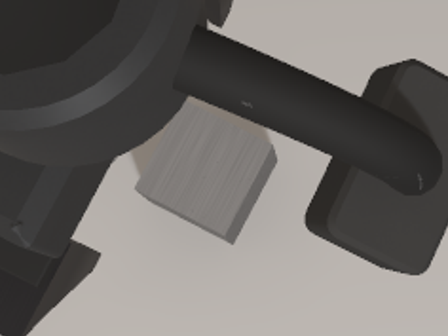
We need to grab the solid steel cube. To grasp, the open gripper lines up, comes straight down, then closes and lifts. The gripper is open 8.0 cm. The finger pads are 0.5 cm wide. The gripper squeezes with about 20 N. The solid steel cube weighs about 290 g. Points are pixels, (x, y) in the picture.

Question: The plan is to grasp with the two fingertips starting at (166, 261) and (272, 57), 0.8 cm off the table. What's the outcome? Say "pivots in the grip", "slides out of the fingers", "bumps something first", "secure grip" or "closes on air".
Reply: secure grip
